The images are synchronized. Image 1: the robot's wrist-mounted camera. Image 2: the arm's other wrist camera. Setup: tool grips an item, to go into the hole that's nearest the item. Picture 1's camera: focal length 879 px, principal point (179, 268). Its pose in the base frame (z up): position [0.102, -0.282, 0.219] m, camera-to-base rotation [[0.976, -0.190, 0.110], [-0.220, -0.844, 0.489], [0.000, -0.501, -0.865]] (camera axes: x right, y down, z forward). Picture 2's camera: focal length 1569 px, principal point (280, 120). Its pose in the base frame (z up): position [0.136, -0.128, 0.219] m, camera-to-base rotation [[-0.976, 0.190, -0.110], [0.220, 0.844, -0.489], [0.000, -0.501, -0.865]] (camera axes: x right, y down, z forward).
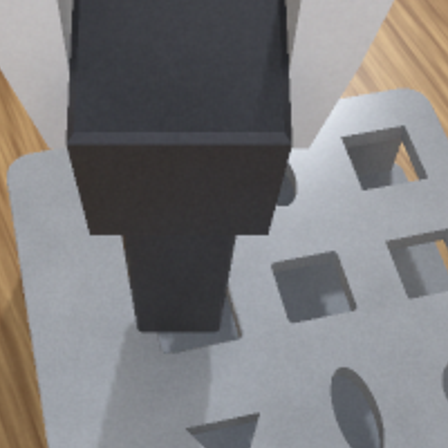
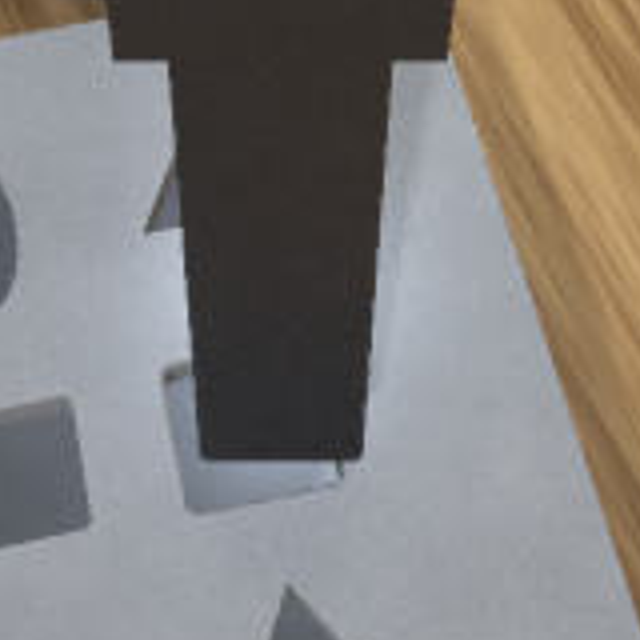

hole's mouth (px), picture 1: (194, 310)
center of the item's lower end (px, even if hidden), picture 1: (178, 293)
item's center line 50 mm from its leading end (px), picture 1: (178, 206)
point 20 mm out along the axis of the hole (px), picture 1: (195, 267)
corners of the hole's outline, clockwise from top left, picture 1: (146, 283), (223, 268), (243, 337), (163, 354)
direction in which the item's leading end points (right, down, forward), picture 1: [0.00, 0.32, 0.95]
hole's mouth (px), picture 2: (251, 422)
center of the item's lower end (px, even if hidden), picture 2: (281, 395)
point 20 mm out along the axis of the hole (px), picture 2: (248, 361)
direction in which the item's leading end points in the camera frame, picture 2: [0.00, 0.66, 0.75]
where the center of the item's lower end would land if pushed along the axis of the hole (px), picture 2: (281, 420)
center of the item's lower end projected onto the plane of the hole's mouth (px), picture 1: (178, 311)

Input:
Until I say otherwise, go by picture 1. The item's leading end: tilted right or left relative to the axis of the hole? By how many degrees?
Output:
0°

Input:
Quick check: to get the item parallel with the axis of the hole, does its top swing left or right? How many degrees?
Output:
0°

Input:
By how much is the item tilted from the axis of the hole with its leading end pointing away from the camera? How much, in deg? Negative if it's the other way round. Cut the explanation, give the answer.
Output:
11

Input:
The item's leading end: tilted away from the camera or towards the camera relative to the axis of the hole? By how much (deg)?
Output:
away, 11°

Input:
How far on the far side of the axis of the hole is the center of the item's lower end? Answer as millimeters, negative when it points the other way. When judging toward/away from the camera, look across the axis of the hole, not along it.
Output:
-0.4

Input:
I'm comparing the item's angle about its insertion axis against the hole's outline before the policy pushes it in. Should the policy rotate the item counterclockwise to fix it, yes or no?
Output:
Yes.

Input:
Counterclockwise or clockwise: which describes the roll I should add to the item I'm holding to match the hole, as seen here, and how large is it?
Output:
Counterclockwise, 13°.

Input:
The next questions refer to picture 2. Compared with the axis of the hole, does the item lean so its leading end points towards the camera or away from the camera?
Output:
towards

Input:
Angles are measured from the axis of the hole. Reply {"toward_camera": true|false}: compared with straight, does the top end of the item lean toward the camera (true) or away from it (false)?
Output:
{"toward_camera": false}
